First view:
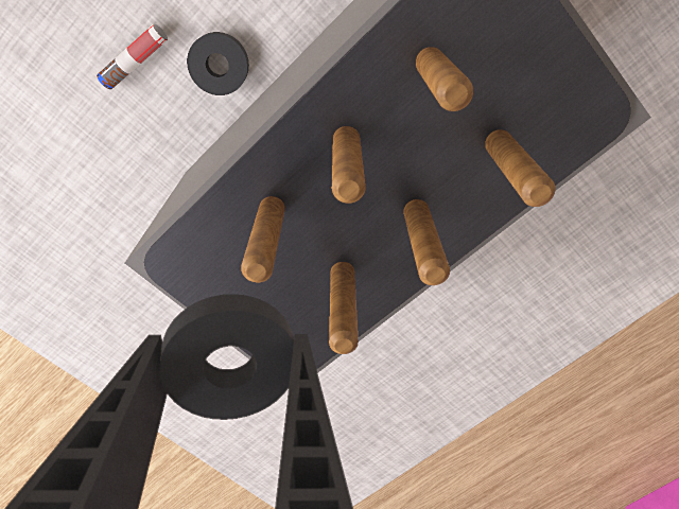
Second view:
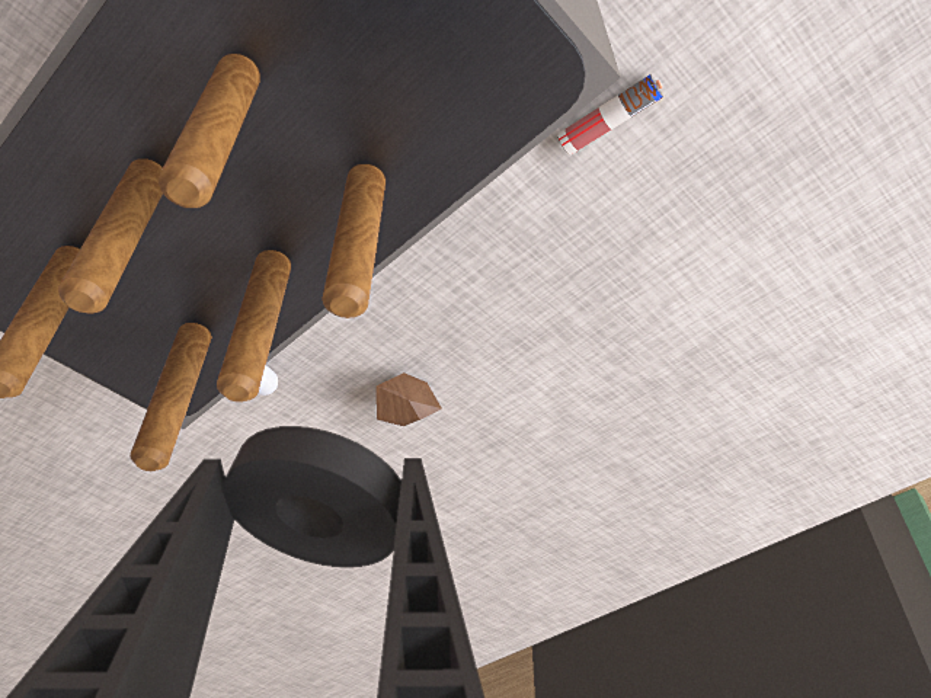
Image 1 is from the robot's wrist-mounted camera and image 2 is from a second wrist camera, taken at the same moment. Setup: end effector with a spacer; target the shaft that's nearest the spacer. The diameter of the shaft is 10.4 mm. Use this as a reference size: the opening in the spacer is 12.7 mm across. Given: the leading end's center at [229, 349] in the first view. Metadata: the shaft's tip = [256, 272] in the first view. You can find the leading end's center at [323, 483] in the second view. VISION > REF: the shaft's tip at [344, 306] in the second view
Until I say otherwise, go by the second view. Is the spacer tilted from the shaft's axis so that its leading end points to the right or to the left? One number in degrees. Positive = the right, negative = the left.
11.3

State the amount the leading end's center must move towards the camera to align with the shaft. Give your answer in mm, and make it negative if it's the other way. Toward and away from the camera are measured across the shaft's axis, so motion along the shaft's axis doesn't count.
3.4

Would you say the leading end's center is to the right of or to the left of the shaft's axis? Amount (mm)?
Right, 1.7 mm

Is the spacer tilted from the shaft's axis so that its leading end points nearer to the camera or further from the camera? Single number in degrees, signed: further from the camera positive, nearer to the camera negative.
-3.1

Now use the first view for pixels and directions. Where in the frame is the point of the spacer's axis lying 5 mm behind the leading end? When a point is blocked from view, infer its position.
[229, 361]

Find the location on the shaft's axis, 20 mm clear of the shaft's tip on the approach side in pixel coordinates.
[247, 305]

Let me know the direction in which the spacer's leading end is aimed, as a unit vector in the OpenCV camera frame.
[-0.21, -0.45, 0.87]

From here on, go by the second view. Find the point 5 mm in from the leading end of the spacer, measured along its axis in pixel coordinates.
[314, 505]

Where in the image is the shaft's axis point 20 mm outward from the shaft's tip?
[333, 370]

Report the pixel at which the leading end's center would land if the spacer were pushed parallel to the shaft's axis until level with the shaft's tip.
[350, 319]

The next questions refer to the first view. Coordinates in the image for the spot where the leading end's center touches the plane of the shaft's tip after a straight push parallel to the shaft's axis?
[252, 262]

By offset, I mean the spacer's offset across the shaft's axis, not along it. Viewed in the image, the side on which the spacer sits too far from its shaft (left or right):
Left
